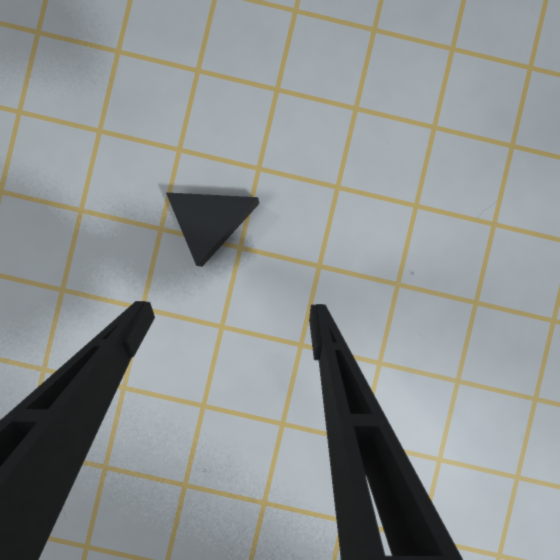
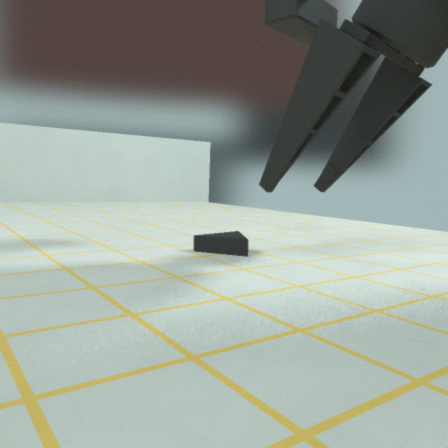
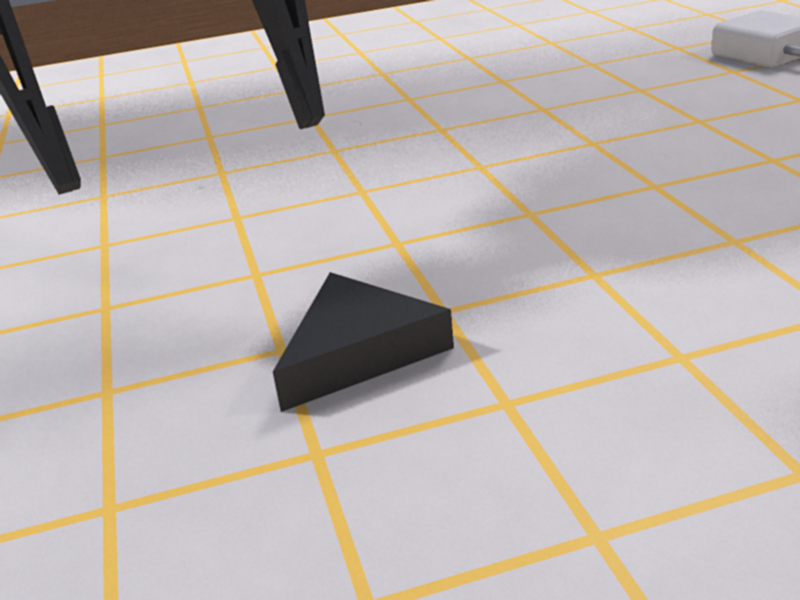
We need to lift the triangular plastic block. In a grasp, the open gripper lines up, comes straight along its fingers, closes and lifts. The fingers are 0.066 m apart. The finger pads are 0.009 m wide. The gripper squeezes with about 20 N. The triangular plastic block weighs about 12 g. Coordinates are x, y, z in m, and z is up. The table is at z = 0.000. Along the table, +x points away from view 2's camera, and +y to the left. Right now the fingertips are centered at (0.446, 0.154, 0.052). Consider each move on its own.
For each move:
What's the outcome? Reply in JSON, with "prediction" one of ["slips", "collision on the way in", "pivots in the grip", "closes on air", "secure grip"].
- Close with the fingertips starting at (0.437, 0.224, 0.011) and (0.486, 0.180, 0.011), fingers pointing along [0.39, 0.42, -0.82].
{"prediction": "slips"}
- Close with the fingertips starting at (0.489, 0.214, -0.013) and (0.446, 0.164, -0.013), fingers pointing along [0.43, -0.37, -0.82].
{"prediction": "collision on the way in"}
